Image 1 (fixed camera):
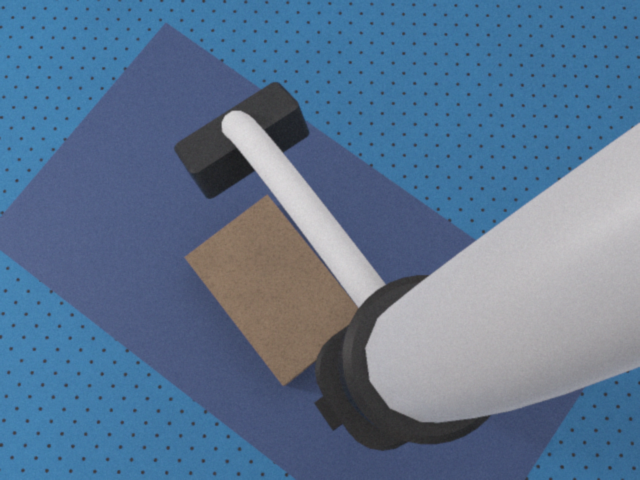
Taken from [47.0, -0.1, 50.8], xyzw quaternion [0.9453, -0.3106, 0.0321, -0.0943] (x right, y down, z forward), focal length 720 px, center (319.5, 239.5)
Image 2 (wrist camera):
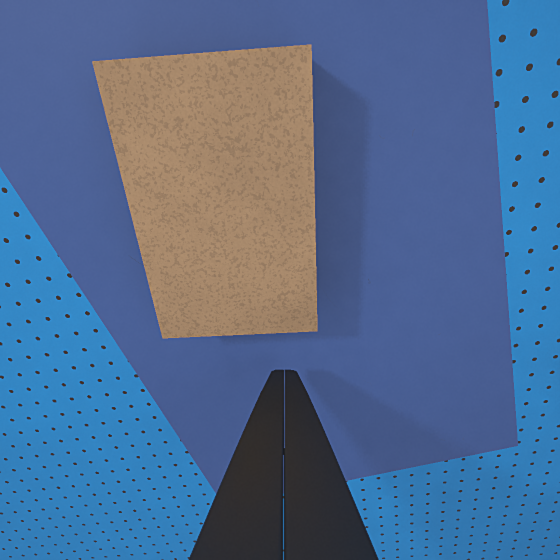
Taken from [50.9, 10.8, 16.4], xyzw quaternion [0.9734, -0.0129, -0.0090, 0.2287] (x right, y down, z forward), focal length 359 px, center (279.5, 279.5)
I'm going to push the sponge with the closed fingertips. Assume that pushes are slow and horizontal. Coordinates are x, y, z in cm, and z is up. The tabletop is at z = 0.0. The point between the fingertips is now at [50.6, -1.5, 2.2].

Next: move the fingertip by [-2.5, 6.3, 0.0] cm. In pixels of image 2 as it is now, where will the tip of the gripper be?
[222, 260]

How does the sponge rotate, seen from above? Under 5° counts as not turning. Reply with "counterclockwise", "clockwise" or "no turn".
clockwise

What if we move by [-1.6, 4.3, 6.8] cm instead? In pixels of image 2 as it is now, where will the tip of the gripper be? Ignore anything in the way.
[224, 416]

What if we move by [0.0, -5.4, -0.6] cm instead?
[286, 438]
